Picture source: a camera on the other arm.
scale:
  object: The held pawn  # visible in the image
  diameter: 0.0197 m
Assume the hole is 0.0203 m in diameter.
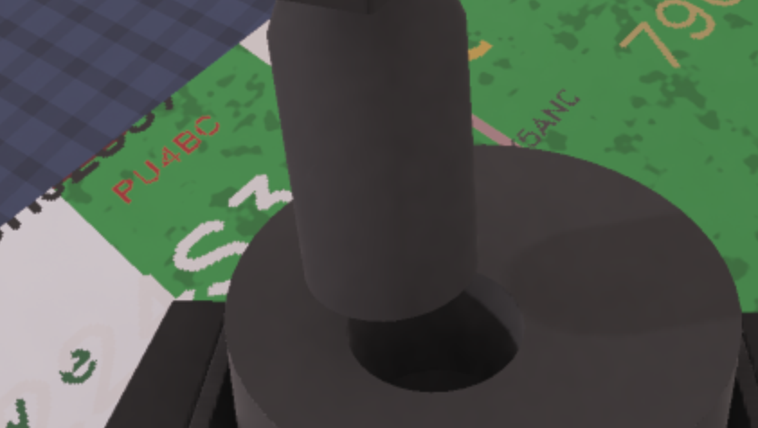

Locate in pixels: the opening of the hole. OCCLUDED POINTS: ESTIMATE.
(435, 324)
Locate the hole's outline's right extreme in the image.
(523, 320)
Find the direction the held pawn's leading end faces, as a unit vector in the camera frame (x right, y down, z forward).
[0.04, 0.89, 0.45]
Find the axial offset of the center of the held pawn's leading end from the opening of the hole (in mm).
7 mm
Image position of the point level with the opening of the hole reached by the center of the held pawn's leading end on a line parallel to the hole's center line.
(394, 313)
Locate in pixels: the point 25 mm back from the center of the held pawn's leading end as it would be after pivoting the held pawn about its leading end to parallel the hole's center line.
(385, 66)
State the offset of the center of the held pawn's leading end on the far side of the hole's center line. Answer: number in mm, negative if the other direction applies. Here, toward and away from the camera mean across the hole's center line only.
2
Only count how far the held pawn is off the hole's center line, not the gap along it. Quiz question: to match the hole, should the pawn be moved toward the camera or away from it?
Toward it
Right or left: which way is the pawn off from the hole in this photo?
It's off to the left.
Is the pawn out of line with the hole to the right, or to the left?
left
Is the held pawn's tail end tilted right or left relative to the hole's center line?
left
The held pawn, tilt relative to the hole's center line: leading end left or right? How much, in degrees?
right, 3 degrees
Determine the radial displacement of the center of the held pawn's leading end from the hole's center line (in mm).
5 mm
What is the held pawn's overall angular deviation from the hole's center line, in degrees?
3 degrees
